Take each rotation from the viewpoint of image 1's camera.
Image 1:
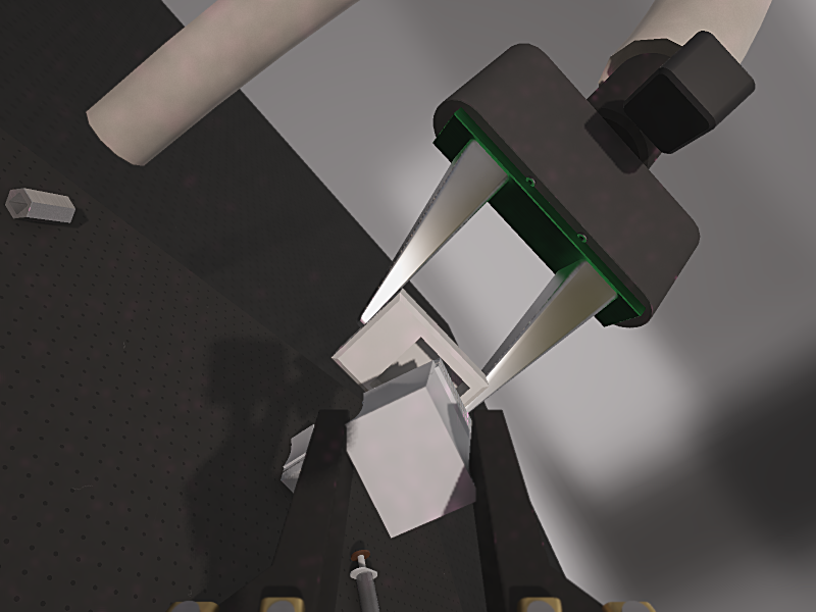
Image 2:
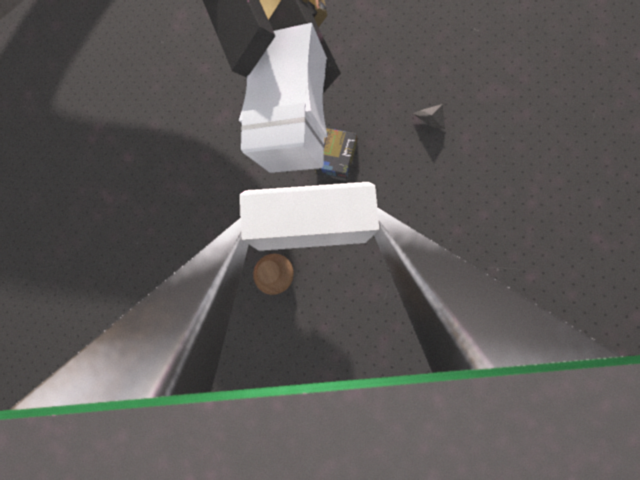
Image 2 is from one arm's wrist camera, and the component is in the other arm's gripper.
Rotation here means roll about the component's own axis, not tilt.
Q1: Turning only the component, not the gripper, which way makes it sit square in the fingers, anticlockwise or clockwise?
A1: Clockwise
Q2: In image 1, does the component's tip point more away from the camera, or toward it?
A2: Away
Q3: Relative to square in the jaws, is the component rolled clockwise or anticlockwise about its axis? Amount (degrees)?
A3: 26 degrees anticlockwise
